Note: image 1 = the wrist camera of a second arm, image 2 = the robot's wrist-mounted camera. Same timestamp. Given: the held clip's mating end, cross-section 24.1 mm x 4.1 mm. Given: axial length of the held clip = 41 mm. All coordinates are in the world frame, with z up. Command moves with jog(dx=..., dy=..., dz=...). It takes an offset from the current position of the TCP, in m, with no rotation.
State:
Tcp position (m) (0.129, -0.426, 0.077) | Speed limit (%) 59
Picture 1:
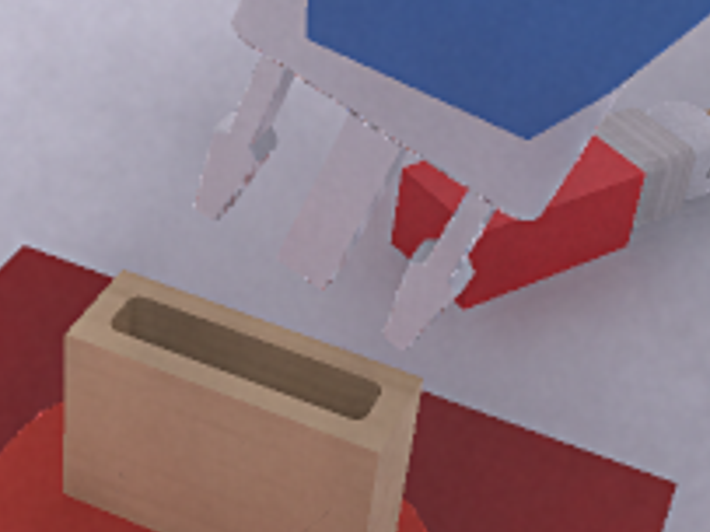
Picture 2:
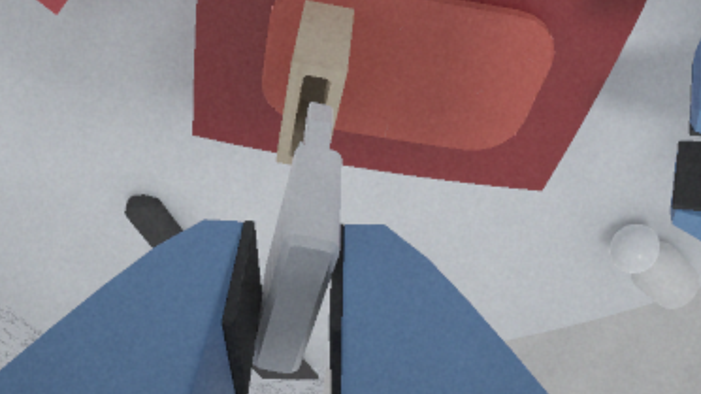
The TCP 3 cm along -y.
jog(dx=0.000, dy=-0.030, dz=0.000)
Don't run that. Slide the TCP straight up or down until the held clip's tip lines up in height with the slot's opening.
jog(dx=0.000, dy=0.000, dz=-0.013)
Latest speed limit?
59%
